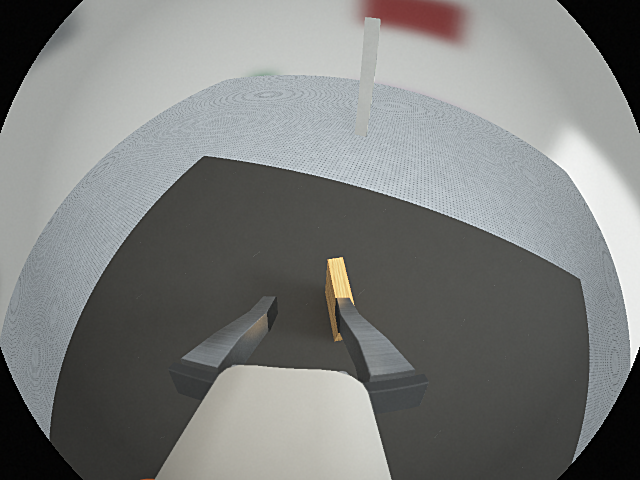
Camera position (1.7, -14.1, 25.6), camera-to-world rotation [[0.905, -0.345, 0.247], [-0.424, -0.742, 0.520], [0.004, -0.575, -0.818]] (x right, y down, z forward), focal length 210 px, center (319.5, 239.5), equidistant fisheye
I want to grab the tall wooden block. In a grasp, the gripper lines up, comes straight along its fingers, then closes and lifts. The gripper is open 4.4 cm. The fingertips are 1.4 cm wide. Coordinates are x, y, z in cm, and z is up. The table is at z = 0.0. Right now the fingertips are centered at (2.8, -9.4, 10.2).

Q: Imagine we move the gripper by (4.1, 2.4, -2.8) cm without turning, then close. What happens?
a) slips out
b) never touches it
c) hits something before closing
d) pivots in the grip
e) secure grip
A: e
